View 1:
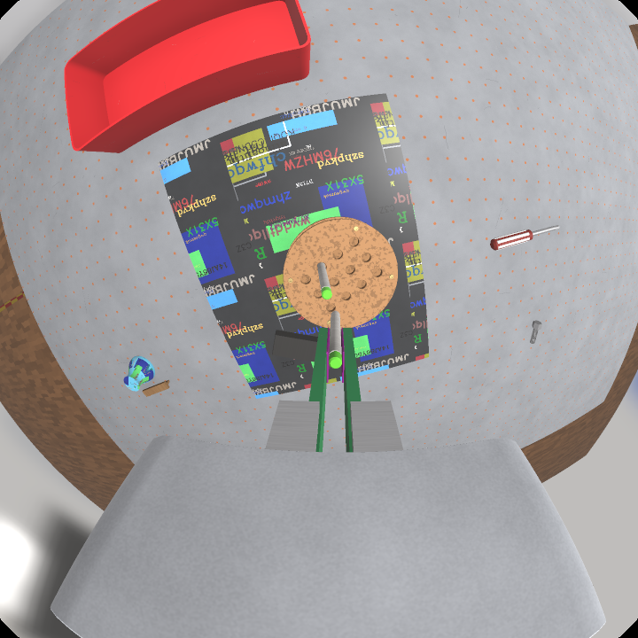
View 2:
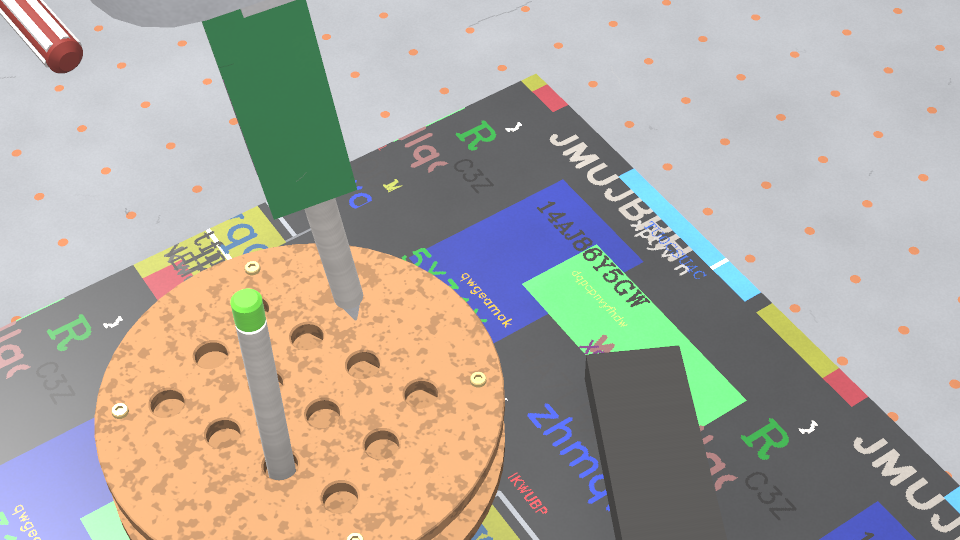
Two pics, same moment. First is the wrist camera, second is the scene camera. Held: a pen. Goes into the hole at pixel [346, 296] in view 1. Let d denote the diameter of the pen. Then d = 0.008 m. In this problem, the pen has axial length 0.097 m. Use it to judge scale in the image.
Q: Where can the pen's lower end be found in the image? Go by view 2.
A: (355,319)

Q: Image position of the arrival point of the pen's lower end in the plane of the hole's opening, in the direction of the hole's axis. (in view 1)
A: (331,293)

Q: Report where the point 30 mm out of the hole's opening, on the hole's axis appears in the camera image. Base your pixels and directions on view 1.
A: (350,308)

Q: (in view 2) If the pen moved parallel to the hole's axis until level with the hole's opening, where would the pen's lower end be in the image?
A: (366,408)

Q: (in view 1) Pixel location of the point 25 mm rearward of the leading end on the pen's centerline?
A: (335,320)

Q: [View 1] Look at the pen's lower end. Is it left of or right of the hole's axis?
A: left

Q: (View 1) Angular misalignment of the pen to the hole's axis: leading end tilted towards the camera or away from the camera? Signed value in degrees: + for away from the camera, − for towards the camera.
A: 8.0

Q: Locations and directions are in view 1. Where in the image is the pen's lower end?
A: (335,310)

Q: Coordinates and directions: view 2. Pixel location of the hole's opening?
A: (363,364)

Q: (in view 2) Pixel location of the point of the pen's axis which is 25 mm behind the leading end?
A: (340,271)

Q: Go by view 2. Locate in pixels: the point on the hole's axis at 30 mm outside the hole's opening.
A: (355,302)

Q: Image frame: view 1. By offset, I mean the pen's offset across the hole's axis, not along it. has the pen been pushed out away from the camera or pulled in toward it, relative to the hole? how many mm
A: pulled in toward the camera, 8 mm

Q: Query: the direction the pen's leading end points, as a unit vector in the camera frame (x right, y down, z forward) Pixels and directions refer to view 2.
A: [0.09, 0.53, 0.84]
